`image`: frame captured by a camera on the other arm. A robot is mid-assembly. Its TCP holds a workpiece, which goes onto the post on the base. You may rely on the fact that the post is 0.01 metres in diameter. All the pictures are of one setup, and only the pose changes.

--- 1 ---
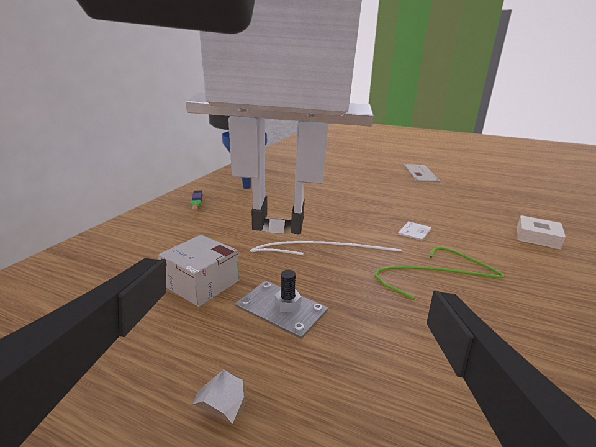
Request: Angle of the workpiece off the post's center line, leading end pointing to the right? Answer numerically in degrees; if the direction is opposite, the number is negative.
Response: -4
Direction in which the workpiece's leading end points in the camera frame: [-0.08, 0.99, 0.08]
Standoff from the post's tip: 30.3 mm

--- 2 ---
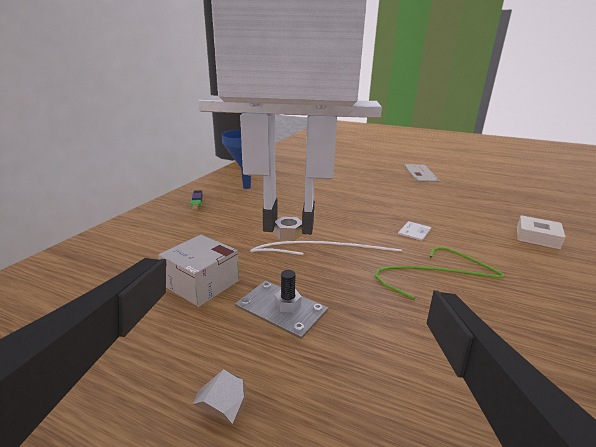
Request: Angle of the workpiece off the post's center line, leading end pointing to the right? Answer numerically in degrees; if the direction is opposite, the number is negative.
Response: 0
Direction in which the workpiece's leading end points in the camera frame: [-0.02, 0.90, 0.44]
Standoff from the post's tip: 29.5 mm

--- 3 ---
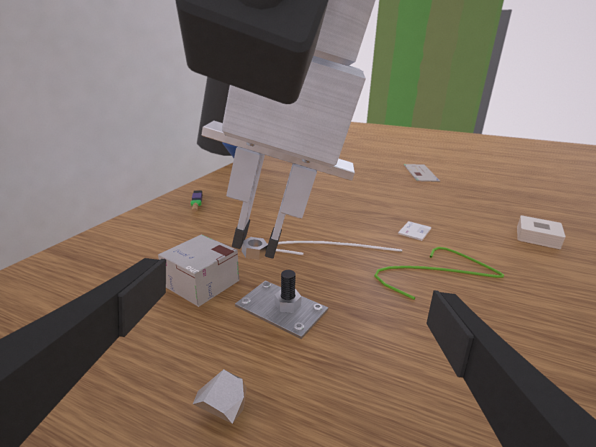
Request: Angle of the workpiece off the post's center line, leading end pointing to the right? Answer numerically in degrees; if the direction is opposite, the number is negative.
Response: -5
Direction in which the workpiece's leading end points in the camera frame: [-0.11, 0.89, 0.45]
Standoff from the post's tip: 2.6 mm

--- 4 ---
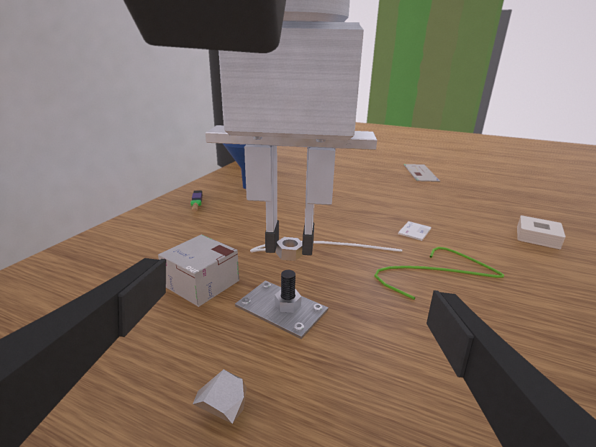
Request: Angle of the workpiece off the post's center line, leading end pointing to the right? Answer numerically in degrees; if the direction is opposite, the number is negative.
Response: -2
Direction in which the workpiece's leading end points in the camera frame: [-0.06, 0.89, 0.44]
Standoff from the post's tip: 11.7 mm

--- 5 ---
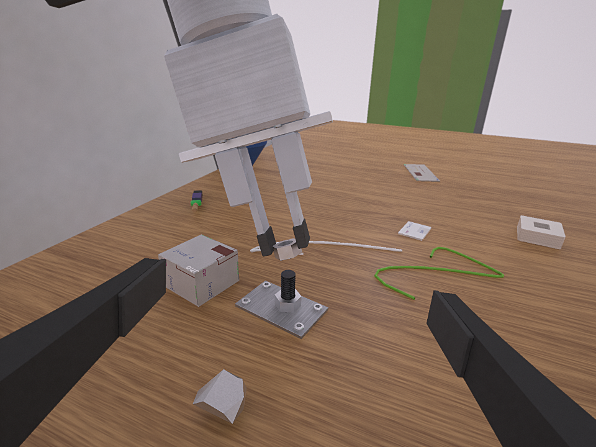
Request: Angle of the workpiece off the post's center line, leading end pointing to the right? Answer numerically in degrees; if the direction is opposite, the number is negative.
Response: +16
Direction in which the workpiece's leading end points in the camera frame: [0.25, 0.95, 0.21]
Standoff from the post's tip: 13.0 mm

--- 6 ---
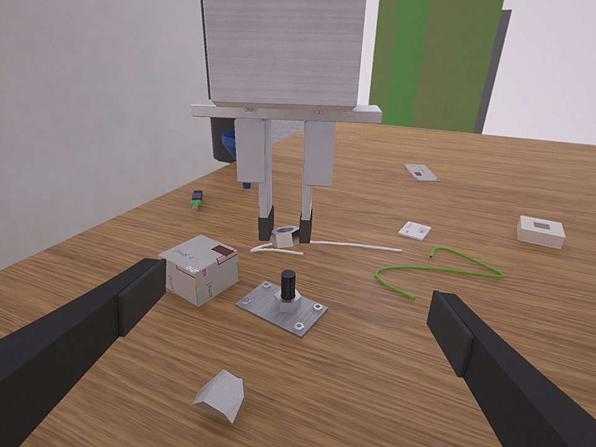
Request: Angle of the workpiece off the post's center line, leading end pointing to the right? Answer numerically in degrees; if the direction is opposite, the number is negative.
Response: +9
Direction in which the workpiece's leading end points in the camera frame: [0.13, 0.96, 0.25]
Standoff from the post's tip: 28.8 mm

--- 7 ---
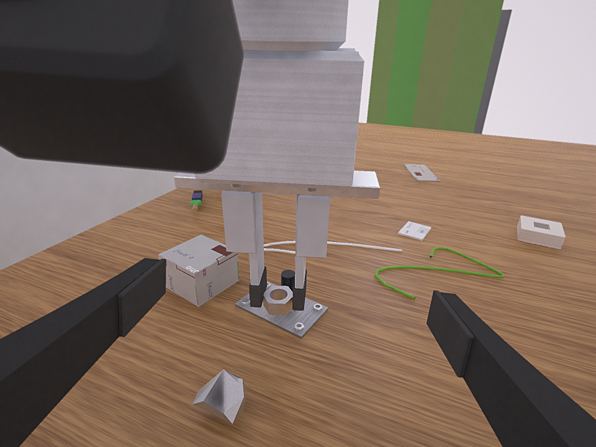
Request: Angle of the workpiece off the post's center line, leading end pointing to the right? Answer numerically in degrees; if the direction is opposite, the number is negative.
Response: +2
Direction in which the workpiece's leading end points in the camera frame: [0.01, 0.89, 0.45]
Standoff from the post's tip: 0.5 mm

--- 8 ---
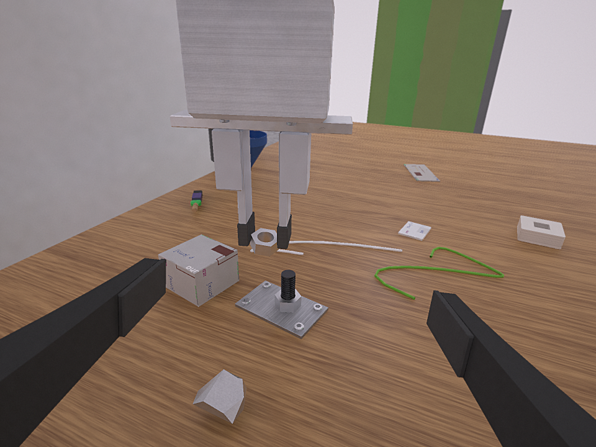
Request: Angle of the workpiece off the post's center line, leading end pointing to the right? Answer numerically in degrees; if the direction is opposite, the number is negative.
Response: -6
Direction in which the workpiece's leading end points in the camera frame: [-0.13, 0.79, 0.60]
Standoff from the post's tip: 21.9 mm
